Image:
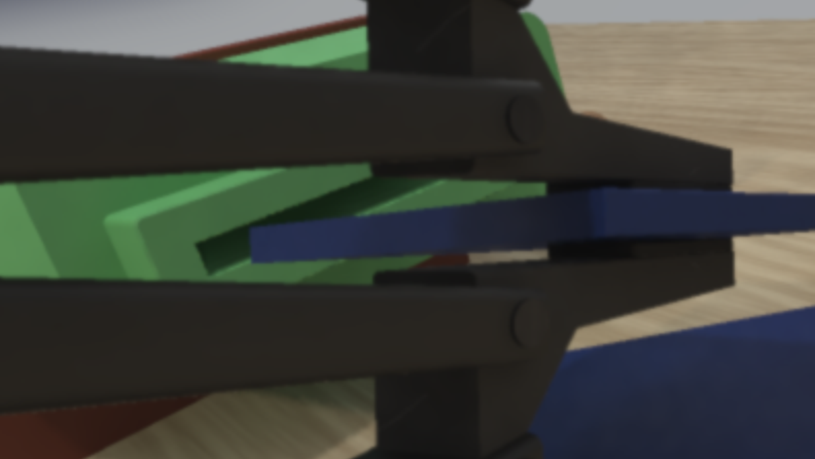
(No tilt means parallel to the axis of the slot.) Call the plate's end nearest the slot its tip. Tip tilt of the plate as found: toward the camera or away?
As found, the tip is tilted 2° away from the camera.
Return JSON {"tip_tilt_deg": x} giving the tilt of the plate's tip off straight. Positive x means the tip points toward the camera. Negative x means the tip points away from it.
{"tip_tilt_deg": -2}
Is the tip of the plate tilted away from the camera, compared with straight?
Yes
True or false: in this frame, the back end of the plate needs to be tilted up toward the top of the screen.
False
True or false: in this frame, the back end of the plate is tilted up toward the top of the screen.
True
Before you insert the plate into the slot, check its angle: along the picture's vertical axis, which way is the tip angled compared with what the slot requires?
Down
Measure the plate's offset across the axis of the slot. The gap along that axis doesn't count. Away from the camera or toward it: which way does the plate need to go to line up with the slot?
away
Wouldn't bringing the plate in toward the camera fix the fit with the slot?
No
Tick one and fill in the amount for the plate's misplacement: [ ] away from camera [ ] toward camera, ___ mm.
Toward camera, 8.3 mm
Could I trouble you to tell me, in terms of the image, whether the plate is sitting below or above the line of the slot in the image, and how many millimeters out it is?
Below, 6.8 mm
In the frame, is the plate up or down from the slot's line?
It's down from the line in the frame.
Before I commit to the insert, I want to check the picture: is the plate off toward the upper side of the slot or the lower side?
It's off toward the lower side in the picture.
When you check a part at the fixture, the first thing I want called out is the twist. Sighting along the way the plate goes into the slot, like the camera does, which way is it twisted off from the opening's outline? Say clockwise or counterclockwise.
clockwise
